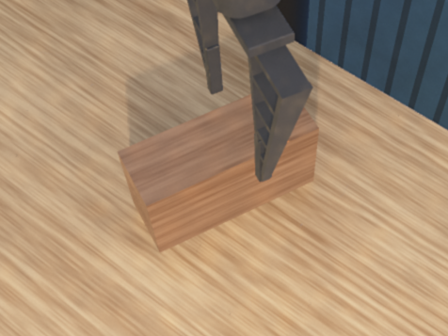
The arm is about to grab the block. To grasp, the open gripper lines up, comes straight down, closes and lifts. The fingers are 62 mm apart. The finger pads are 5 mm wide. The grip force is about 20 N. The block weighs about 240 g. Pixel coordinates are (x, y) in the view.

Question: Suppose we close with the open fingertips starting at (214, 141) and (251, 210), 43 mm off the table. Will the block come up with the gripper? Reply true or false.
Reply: false
